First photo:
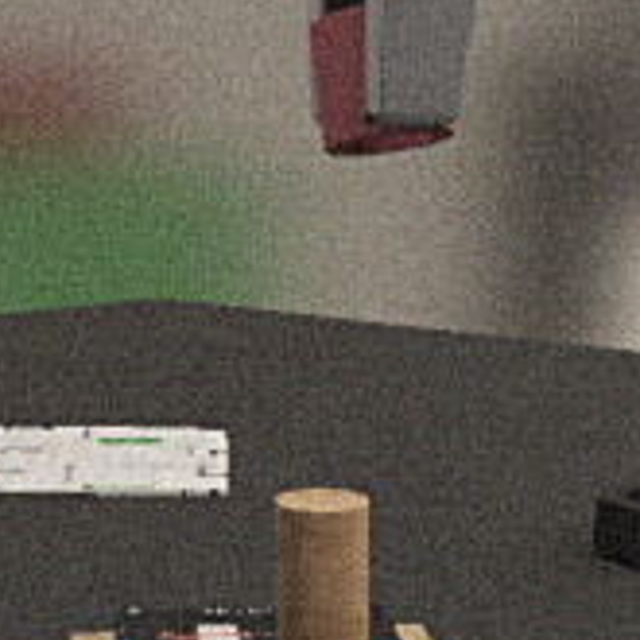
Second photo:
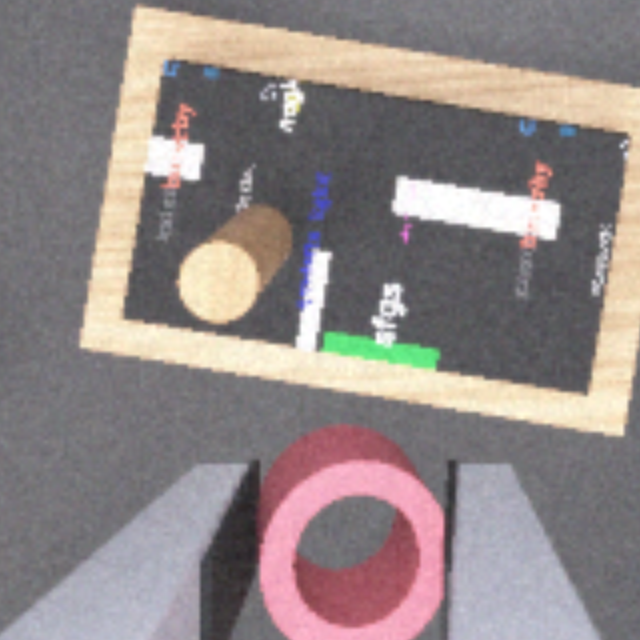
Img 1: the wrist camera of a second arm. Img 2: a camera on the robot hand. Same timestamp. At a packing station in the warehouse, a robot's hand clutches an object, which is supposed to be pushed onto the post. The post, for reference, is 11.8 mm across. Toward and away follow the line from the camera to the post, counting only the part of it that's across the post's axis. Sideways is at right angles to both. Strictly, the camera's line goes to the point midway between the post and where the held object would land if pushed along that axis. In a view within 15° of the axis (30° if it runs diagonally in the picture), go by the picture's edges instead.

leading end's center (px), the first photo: (390, 143)
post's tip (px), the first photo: (322, 500)
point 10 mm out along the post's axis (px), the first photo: (322, 422)
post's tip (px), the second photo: (218, 282)
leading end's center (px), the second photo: (340, 510)
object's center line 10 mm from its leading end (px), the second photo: (348, 536)
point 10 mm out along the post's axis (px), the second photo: (203, 298)
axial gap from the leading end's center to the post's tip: 45 mm
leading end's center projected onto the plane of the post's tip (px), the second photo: (374, 387)
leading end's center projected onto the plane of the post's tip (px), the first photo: (381, 457)
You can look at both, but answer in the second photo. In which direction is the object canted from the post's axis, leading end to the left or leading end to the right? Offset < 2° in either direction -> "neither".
left
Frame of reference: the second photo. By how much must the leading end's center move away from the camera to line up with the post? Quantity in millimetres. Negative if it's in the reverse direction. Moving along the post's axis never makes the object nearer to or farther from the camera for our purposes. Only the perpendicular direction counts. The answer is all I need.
-3
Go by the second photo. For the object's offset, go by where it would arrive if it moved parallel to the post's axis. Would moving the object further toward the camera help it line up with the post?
Yes
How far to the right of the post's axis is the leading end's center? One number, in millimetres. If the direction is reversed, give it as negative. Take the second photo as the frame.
28
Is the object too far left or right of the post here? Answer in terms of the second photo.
right
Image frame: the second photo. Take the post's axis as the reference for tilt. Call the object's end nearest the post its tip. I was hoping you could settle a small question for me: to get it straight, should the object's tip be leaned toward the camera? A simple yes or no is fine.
Yes
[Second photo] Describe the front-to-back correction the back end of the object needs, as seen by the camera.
Leaning away from the camera
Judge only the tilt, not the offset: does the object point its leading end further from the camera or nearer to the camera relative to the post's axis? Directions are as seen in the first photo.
nearer
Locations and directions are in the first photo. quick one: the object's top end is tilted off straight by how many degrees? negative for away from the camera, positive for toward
-9°
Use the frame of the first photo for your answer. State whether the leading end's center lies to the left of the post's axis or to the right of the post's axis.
right
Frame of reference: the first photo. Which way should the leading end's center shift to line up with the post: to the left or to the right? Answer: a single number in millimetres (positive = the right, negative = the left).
-8
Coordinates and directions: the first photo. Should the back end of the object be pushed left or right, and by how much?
Right, 10°
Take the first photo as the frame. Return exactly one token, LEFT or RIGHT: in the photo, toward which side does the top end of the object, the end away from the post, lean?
LEFT
